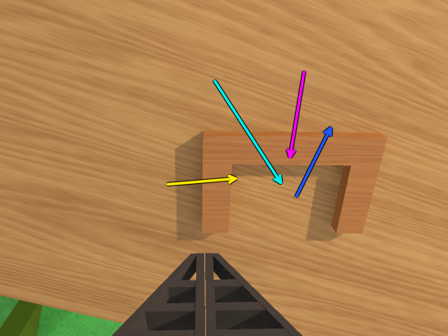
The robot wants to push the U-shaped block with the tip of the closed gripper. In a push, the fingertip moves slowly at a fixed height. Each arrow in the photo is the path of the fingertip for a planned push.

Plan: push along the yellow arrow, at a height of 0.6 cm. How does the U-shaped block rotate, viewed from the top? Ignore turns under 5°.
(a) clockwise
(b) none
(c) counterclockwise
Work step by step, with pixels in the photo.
The push goes from [167, 184] to [235, 178].
In the photo, it goes mostly right.
The center of mass is at [288, 172].
The push's line passes through the center of mass.
Pushing right, through the center of mass, slides it with almost no turn.
Answer: b
